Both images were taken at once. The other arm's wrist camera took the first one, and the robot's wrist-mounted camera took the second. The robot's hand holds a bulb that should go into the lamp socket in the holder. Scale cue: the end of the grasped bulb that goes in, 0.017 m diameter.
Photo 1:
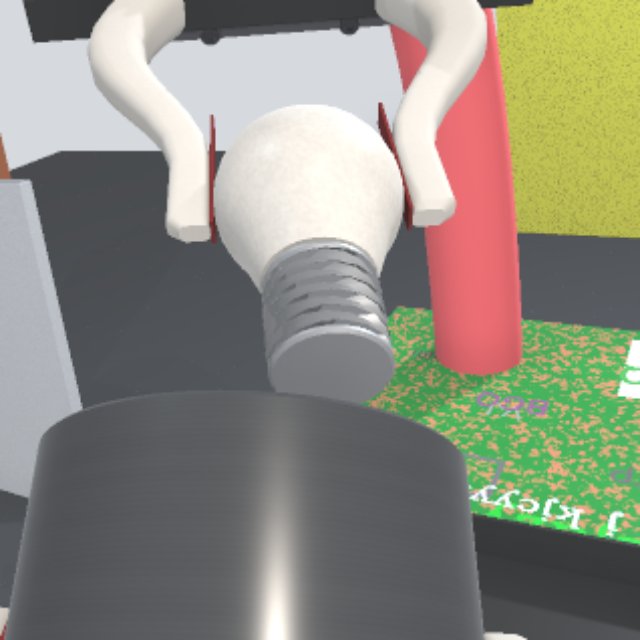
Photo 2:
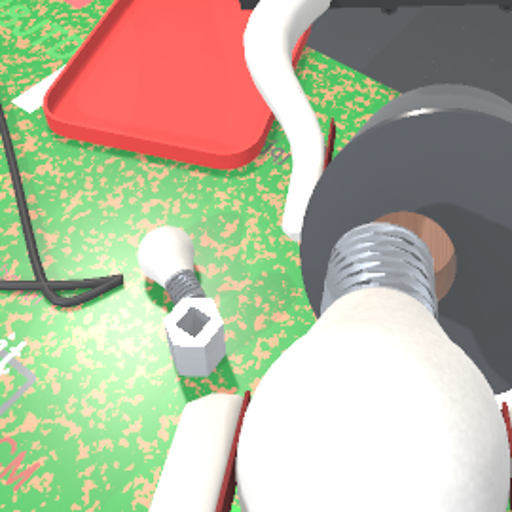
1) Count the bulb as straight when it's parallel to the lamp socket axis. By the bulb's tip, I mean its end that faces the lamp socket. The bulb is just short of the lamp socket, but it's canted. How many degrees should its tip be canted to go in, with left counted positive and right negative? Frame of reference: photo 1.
+5°
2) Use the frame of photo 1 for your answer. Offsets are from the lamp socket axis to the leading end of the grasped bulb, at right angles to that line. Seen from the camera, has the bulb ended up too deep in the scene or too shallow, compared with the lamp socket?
Too shallow
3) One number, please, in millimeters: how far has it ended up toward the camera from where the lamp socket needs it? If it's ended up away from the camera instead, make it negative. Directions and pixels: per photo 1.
+2.8 mm
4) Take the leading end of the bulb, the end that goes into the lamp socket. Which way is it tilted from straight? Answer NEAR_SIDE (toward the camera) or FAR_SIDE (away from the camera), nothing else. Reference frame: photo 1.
NEAR_SIDE
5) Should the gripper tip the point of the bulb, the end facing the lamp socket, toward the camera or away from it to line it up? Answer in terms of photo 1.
Away from it
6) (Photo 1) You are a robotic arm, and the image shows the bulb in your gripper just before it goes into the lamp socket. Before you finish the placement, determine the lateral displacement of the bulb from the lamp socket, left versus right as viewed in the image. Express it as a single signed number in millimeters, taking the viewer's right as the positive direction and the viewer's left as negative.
+3.2 mm
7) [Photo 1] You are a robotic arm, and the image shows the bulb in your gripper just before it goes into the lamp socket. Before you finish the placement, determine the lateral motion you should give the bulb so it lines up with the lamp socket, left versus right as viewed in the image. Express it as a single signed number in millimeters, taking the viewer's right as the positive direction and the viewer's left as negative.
-3.2 mm
